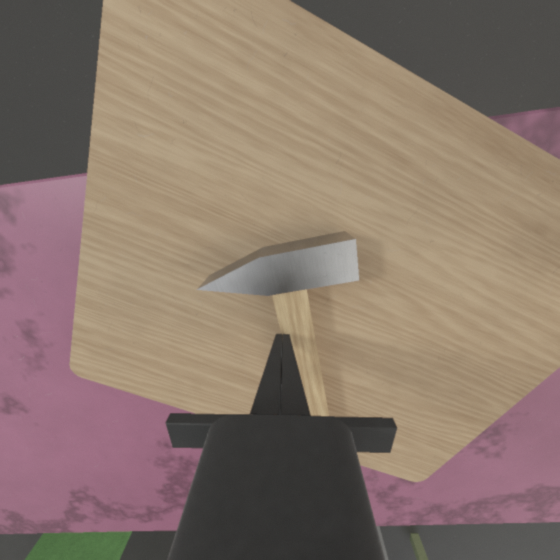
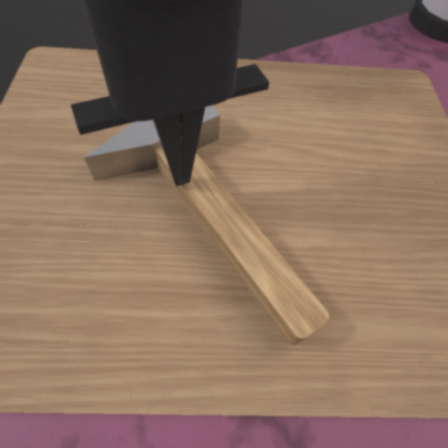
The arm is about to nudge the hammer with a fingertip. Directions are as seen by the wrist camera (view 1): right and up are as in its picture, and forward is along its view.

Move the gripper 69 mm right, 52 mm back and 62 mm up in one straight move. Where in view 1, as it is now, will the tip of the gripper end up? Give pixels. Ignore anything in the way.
(401, 252)

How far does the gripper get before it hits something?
All the way

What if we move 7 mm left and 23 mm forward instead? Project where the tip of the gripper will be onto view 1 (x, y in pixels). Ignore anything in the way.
(274, 330)

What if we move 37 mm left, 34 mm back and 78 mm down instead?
(228, 465)

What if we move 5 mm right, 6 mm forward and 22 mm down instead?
(288, 360)
